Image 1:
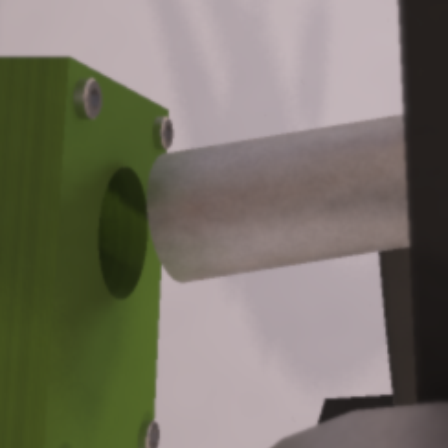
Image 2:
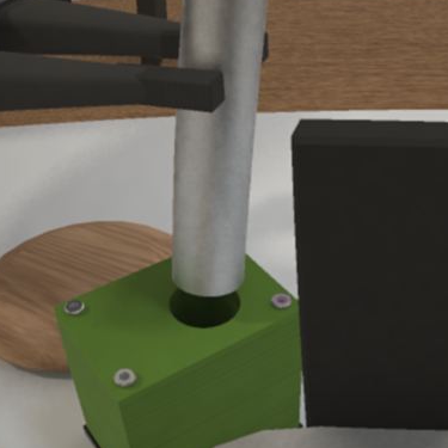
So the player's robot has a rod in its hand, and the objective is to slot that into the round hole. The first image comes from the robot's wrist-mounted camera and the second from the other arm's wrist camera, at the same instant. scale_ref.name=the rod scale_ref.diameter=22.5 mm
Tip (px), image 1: [176, 217]
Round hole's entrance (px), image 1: [124, 232]
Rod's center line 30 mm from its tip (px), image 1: [347, 189]
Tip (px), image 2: [208, 276]
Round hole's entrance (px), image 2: [204, 302]
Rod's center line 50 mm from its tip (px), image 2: [215, 122]
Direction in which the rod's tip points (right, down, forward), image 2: [-0.15, 0.88, 0.45]
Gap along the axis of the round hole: 9.0 mm
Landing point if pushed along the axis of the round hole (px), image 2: [209, 298]
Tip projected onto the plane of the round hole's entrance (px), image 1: [123, 218]

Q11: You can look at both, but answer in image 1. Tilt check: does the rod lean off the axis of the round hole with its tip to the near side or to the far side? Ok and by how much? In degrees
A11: Far side, 5°

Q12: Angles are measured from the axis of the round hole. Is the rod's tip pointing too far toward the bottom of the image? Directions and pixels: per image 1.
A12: Yes

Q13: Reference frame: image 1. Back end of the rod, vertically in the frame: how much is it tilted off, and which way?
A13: 8°, up

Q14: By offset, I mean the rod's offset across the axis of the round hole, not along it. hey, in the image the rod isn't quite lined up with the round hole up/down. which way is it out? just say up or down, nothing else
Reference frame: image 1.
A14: up

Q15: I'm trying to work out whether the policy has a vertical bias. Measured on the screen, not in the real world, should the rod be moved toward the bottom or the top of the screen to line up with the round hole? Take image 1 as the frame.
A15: Bottom

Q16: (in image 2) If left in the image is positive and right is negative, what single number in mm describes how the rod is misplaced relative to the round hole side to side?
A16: -1.6 mm

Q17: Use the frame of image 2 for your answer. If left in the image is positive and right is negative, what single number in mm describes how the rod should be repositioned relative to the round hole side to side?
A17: +1.6 mm

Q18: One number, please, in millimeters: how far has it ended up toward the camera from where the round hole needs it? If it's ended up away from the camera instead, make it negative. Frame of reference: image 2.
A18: -2.1 mm
